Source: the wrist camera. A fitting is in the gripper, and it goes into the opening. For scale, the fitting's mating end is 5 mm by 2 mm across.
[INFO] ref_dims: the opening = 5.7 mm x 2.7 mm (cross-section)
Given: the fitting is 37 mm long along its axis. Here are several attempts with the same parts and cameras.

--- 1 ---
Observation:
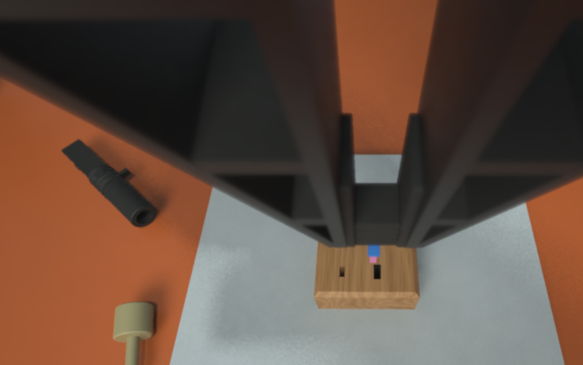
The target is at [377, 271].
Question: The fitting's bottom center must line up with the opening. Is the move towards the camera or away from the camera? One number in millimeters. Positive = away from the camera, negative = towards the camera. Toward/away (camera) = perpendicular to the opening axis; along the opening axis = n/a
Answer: +2
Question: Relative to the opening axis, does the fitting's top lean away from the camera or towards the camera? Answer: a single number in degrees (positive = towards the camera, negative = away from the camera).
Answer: +7
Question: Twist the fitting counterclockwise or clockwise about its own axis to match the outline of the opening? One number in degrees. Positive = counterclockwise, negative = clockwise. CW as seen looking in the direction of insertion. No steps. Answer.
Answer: 0
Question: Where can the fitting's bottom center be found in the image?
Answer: [372, 255]
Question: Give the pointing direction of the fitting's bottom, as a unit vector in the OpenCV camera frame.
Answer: [0.00, 0.35, 0.94]

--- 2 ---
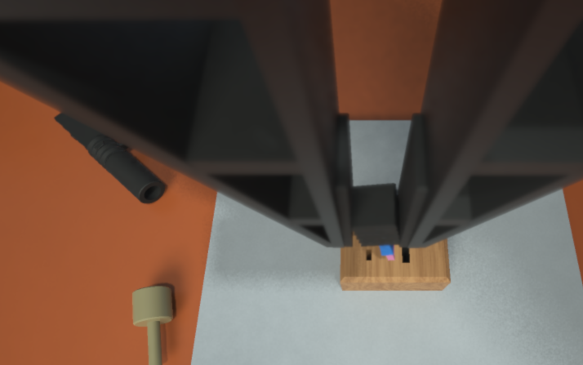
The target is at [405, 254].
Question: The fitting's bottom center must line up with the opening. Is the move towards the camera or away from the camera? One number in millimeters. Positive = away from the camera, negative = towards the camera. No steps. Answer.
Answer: +4
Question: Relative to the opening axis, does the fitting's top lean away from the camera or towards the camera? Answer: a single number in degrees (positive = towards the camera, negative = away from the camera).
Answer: +4
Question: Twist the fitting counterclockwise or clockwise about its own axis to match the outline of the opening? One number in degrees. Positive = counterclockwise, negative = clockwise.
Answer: 0
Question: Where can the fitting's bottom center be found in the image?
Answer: [391, 252]
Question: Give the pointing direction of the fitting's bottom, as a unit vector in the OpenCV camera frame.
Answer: [0.19, 0.31, 0.93]

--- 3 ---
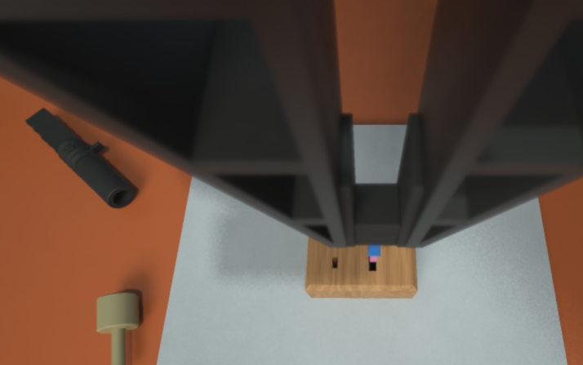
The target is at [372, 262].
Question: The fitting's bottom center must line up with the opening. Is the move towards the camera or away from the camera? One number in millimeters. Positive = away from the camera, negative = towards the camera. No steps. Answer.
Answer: 0
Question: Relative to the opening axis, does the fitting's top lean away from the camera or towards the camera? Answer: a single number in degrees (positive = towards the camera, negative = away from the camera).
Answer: 0
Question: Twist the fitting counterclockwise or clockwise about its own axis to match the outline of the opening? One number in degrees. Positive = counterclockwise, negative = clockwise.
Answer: 0
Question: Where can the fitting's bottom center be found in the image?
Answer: [373, 254]
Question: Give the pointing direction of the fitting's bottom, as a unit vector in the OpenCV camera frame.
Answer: [0.01, 0.34, 0.94]

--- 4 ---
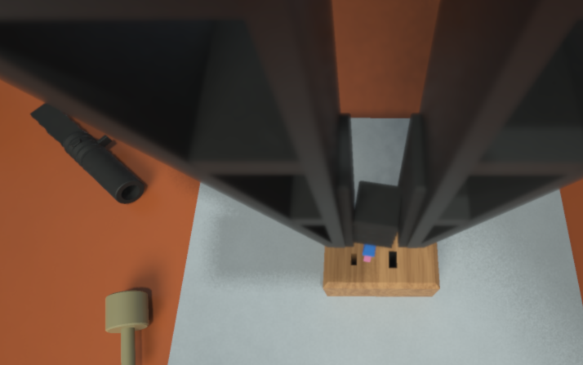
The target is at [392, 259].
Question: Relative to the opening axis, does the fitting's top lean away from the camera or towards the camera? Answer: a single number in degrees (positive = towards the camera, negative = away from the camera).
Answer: -1
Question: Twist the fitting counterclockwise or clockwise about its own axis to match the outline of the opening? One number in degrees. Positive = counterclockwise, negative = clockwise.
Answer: +8
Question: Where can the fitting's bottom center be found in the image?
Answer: [367, 254]
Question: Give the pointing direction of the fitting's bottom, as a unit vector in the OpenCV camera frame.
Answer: [-0.05, 0.34, 0.94]

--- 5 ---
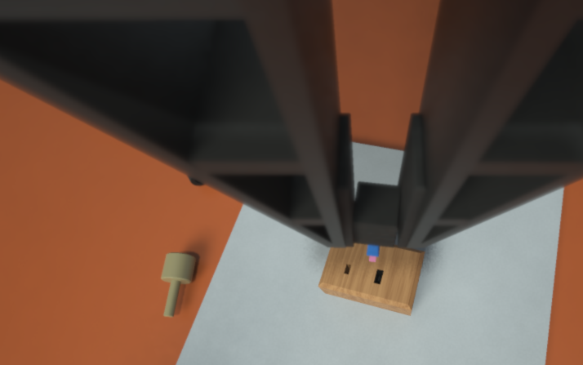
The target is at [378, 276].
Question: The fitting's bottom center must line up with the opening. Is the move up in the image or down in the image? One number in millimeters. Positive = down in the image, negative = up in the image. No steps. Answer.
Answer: 0
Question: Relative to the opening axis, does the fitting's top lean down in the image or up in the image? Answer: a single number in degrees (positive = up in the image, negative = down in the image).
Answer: -1
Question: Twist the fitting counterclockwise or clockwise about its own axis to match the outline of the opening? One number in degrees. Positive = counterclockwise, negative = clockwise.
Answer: -8
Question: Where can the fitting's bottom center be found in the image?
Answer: [373, 254]
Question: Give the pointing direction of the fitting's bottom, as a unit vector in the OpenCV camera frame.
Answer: [0.01, 0.34, 0.94]

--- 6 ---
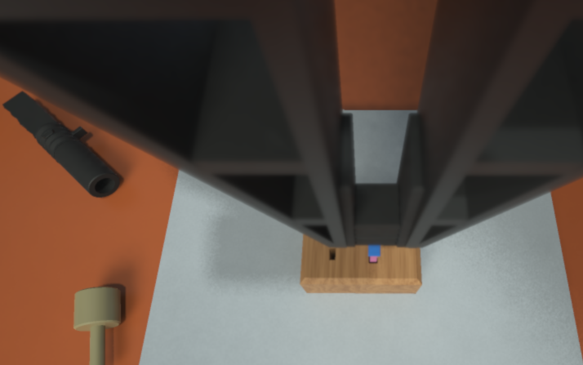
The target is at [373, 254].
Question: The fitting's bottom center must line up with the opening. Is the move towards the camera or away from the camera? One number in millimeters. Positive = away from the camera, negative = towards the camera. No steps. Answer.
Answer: 0
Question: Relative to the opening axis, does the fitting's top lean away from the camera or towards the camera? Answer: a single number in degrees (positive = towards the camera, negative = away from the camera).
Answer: 0
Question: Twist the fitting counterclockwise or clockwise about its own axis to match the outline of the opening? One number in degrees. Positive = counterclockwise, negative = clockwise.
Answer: 0
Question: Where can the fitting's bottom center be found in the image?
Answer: [373, 254]
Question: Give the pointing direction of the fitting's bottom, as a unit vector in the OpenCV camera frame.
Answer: [0.01, 0.34, 0.94]

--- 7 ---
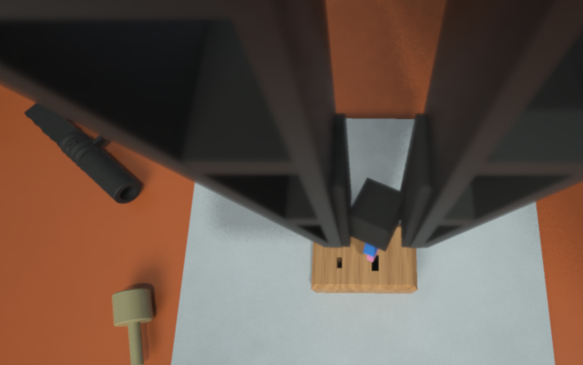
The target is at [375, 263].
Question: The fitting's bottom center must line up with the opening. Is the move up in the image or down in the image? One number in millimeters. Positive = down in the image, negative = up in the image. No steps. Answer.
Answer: 0
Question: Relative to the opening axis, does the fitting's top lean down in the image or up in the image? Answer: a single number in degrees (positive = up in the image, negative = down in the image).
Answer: +5
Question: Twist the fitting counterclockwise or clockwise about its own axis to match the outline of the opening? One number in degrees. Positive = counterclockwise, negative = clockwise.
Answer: +25
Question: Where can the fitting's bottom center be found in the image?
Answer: [373, 254]
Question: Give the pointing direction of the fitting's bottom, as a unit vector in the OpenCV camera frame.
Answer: [0.01, 0.34, 0.94]

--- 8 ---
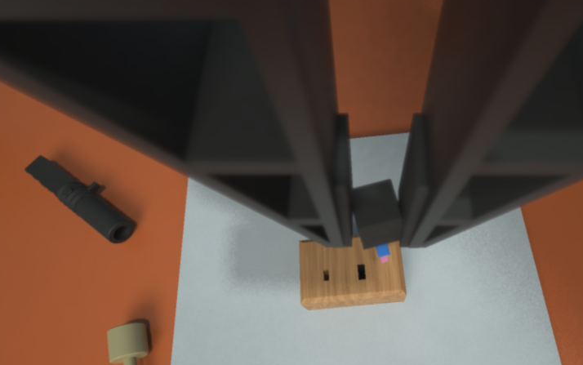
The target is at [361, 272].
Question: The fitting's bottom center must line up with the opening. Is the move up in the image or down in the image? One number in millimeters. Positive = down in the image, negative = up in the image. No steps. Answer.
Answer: +1
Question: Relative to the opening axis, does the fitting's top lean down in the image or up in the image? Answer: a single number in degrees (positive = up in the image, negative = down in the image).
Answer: 0
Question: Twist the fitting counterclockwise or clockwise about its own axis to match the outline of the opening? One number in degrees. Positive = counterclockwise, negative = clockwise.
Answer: -8
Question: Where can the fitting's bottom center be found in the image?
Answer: [382, 254]
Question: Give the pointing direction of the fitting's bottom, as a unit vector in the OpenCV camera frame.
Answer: [0.10, 0.34, 0.93]
